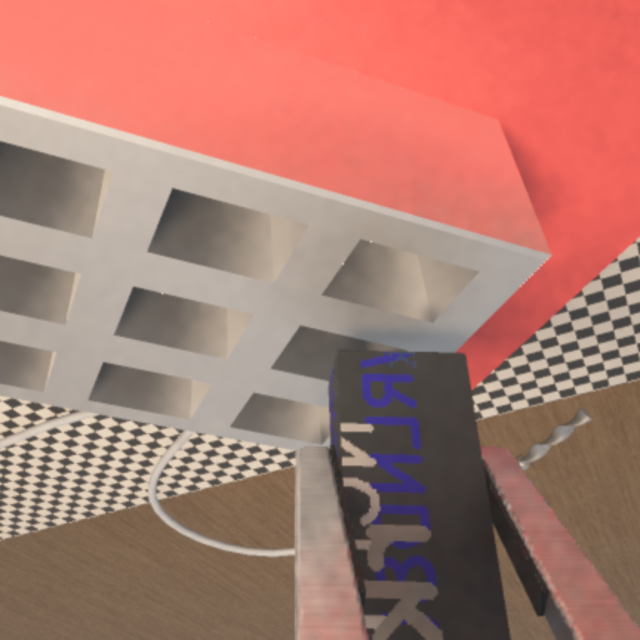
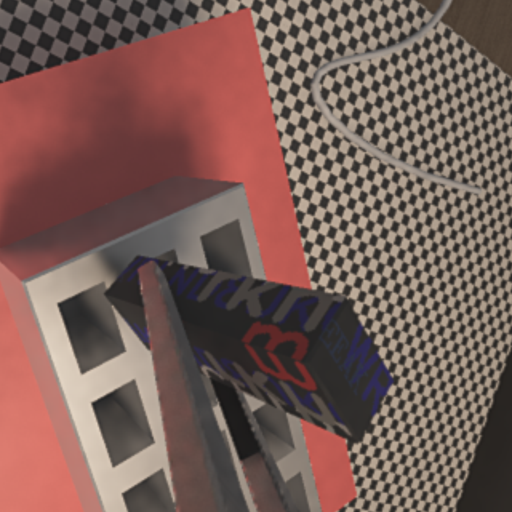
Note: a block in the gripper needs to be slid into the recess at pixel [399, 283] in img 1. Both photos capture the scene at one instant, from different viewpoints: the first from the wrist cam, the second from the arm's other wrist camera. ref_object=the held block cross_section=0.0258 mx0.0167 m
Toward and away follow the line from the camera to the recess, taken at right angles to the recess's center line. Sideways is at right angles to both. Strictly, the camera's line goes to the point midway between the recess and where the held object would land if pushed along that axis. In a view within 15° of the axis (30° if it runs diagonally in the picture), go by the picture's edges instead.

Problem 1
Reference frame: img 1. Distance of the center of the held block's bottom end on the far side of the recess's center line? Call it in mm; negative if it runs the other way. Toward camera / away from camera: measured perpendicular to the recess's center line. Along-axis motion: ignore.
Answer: 15.5
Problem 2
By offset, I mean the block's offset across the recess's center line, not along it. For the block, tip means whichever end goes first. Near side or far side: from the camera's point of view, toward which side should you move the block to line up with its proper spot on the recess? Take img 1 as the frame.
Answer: Near side
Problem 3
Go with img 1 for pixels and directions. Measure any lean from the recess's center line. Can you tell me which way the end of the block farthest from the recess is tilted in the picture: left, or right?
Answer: Left
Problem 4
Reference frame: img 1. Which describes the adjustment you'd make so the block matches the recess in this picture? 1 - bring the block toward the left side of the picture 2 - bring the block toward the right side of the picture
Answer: 2
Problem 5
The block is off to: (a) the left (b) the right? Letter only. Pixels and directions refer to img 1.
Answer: a
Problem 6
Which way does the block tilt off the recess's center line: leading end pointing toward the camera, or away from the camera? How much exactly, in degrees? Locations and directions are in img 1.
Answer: 8 degrees toward
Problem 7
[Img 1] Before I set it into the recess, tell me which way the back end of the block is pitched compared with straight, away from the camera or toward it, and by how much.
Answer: Away from the camera by 8°
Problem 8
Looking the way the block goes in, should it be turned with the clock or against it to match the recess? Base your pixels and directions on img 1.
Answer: With it
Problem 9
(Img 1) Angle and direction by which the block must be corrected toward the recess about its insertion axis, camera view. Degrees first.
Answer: 20° clockwise
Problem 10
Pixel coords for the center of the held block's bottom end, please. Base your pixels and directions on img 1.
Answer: (393, 368)
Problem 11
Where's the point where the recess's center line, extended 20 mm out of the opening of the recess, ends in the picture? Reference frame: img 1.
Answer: (414, 364)
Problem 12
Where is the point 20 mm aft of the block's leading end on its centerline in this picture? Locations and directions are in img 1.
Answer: (402, 460)
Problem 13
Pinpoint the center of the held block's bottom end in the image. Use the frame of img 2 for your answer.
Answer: (141, 302)
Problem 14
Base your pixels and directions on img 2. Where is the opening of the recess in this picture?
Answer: (92, 328)
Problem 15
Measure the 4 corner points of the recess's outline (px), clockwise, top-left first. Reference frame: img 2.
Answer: (56, 303), (104, 281), (126, 351), (81, 375)
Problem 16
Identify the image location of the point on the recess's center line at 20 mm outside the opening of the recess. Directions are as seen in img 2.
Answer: (120, 351)
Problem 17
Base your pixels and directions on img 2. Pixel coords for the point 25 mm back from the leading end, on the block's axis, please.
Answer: (197, 320)
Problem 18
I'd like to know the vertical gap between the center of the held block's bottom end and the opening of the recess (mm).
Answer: 9.6
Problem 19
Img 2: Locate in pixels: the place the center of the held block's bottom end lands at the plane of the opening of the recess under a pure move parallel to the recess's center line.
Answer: (127, 294)
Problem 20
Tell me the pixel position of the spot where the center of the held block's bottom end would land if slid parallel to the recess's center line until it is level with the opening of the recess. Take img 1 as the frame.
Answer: (387, 332)
